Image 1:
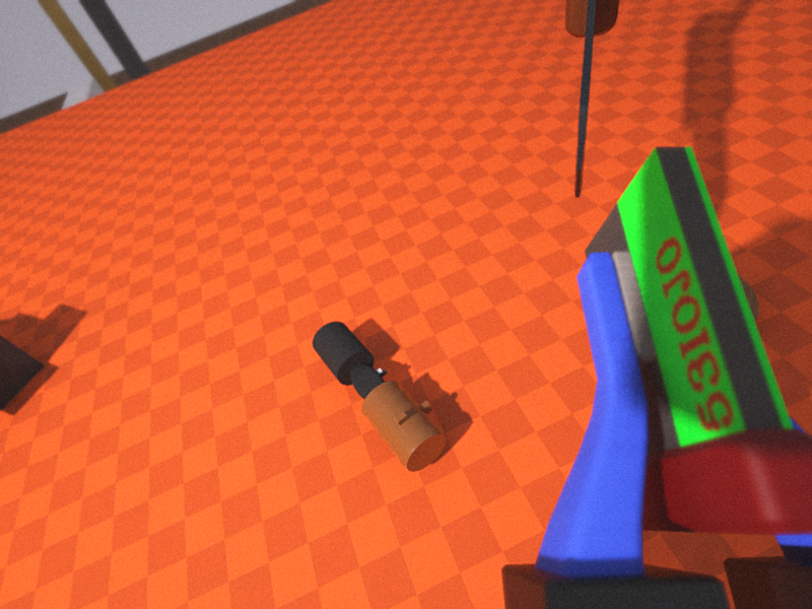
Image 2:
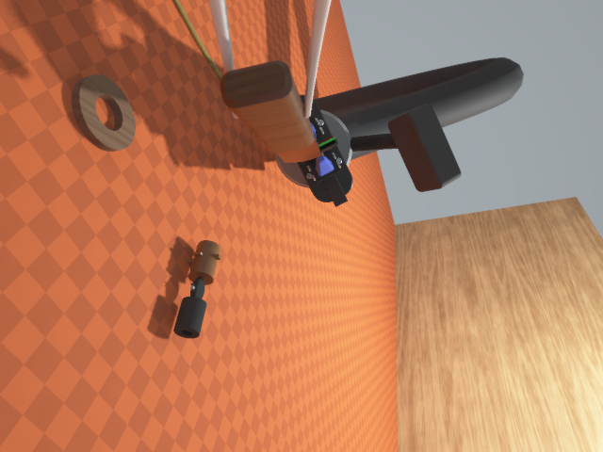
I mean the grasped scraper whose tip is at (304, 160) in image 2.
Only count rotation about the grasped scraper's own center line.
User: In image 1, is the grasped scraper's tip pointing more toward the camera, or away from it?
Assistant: Toward
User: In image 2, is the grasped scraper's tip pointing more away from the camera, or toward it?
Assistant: Away
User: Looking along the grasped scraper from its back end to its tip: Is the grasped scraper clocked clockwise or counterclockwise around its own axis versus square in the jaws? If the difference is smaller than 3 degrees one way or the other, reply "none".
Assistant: Counterclockwise
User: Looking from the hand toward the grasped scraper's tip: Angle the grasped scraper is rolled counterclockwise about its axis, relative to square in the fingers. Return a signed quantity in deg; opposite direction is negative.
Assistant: 9
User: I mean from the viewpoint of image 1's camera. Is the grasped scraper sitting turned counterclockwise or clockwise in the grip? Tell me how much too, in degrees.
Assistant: Clockwise, 9 degrees
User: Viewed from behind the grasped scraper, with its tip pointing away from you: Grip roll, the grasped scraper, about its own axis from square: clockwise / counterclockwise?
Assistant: Counterclockwise
